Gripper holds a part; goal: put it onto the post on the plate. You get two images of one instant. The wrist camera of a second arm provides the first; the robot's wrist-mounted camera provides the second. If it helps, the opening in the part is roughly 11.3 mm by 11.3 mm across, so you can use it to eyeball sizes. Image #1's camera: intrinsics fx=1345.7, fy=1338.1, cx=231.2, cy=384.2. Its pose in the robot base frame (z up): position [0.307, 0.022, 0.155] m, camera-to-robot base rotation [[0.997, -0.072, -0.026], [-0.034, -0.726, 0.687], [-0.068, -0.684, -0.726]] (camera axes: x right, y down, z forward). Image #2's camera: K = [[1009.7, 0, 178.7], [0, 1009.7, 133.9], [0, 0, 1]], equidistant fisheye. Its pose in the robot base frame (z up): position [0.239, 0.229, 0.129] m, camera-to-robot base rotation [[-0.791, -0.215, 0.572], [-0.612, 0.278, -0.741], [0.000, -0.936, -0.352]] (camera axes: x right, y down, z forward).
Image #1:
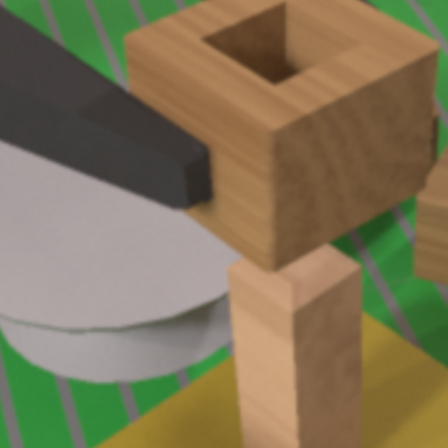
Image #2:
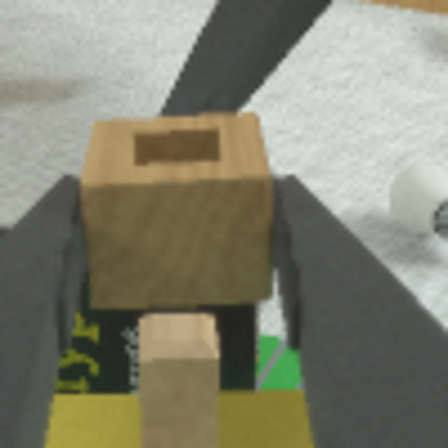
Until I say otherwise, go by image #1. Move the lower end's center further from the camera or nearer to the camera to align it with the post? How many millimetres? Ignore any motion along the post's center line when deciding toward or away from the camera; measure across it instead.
Nearer, 0.2 mm

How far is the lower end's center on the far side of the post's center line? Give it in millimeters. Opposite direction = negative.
+0.2
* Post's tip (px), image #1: (293, 254)
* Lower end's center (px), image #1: (280, 182)
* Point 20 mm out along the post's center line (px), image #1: (286, 104)
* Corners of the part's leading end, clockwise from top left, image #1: (132, 177), (289, 100), (430, 187), (269, 278)
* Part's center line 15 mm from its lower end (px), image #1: (280, 58)
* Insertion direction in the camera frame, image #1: [0.07, 0.68, 0.73]
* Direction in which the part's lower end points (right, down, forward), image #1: [0.03, 0.71, 0.70]
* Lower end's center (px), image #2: (182, 264)
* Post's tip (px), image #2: (177, 326)
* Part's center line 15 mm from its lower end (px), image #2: (176, 160)
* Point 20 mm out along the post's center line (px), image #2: (177, 194)
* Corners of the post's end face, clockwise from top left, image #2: (152, 313), (201, 313), (204, 339), (152, 340)
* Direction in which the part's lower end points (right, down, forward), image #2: [0.05, 0.93, 0.35]
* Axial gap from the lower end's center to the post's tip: 10.1 mm
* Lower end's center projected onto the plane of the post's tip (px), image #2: (182, 329)
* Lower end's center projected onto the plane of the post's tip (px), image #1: (284, 253)

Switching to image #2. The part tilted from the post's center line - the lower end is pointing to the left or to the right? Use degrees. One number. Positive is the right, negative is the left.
+3

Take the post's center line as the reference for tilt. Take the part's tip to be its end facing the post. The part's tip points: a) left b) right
b
